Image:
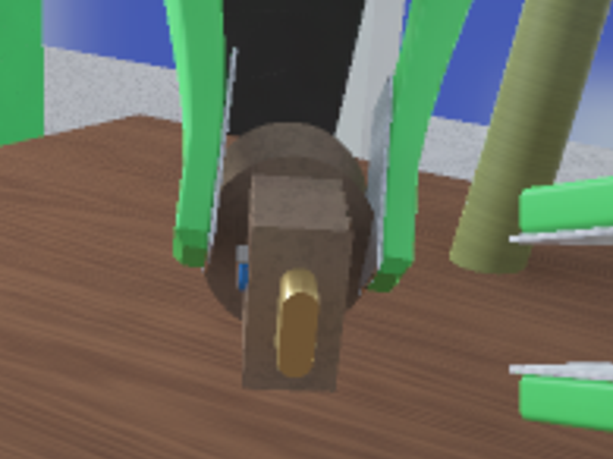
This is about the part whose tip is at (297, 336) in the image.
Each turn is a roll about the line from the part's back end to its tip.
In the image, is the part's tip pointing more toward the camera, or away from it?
toward
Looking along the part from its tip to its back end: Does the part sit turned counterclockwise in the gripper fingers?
yes
